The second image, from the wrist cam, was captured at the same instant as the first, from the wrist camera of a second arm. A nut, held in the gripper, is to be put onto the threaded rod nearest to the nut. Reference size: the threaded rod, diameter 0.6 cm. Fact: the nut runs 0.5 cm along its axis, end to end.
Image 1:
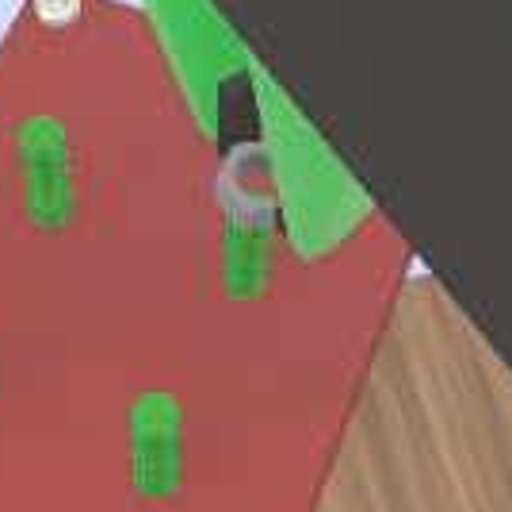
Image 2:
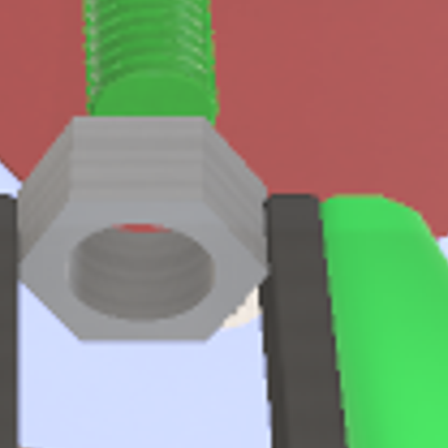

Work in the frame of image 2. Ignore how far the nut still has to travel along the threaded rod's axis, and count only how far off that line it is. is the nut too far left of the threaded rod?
yes
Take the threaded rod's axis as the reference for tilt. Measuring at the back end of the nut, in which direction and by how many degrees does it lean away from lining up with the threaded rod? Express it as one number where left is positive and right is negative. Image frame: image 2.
+3°
